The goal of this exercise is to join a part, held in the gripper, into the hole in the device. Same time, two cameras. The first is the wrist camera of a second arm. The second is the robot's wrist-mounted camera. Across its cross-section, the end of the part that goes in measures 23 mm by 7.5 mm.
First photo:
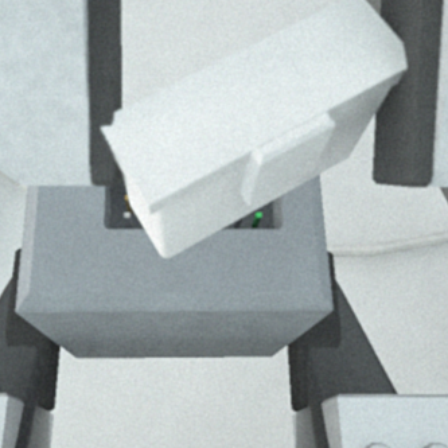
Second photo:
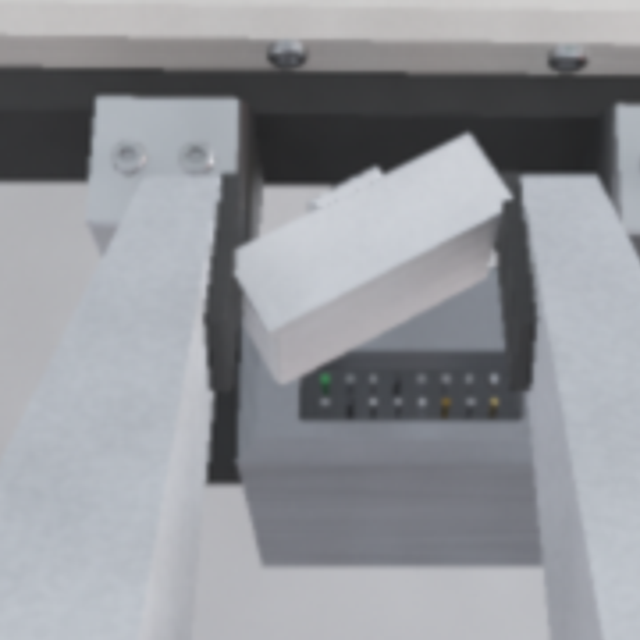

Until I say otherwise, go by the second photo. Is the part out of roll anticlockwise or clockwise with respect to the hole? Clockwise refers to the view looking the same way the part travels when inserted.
Anticlockwise
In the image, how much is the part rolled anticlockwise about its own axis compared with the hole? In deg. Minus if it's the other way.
30
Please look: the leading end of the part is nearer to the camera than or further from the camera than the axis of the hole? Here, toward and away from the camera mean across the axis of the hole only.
Further
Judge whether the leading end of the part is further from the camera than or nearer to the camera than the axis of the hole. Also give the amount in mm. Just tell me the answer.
3.3 mm further
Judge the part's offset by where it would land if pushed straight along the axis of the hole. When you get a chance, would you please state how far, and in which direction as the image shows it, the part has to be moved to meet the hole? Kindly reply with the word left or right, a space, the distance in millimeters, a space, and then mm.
right 4.7 mm
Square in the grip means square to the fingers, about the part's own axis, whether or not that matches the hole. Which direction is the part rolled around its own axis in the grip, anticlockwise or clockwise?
Anticlockwise
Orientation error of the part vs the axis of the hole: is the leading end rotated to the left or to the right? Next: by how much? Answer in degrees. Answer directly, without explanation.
1° left
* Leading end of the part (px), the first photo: (242, 178)
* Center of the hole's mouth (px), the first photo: (193, 201)
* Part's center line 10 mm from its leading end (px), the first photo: (253, 128)
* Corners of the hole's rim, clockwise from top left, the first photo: (105, 174), (279, 175), (283, 229), (103, 229)
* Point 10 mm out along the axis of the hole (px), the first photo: (196, 166)
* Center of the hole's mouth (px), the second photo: (410, 385)
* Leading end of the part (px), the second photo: (367, 299)
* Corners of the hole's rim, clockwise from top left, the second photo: (297, 349), (522, 350), (525, 421), (296, 421)
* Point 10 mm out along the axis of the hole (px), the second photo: (413, 350)
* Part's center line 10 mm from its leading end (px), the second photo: (370, 256)
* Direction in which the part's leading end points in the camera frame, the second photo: [-0.03, 0.44, 0.90]
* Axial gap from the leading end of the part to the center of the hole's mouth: 14.4 mm
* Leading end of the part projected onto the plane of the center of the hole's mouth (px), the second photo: (366, 352)
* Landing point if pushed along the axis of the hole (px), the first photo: (229, 227)
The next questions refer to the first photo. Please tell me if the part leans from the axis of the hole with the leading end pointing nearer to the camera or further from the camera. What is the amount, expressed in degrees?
0°
